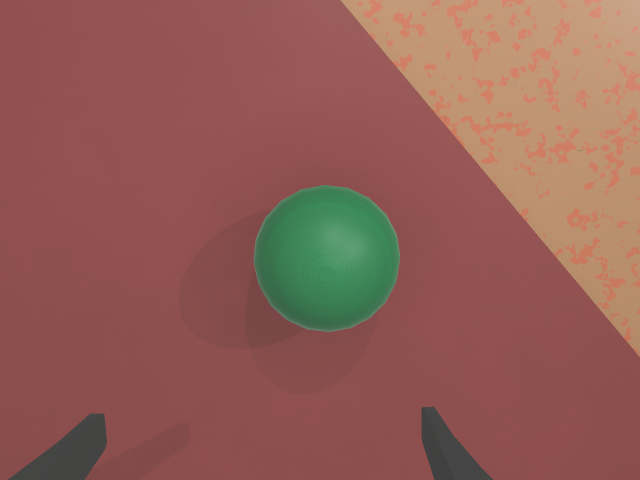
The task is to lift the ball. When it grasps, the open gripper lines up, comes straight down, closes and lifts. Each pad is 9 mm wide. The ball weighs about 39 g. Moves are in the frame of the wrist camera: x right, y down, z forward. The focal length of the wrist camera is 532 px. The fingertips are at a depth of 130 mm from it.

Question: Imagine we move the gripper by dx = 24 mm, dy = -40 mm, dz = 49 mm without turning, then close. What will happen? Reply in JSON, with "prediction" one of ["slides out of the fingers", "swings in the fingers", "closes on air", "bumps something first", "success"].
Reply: {"prediction": "success"}

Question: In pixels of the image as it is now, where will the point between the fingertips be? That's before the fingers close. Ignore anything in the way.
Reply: (349, 256)

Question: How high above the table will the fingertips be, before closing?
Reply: 29 mm
